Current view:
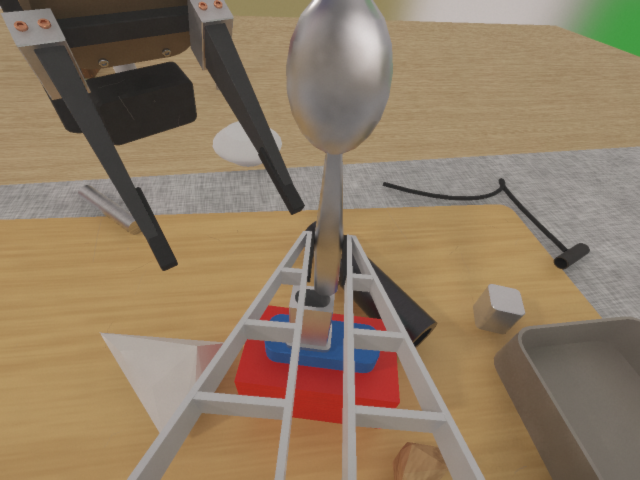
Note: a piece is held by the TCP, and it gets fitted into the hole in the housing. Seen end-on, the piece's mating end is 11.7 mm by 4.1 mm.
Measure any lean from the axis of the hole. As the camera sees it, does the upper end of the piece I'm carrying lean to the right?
No
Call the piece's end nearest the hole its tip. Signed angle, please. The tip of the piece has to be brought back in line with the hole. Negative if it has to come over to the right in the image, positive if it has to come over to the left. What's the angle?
2.5°
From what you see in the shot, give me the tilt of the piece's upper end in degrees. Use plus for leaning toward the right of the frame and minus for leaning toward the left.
-2.5°
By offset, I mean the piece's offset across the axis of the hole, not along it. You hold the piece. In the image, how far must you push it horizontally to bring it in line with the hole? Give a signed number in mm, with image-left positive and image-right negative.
+6.1 mm
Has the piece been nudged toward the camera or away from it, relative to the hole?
Away from it
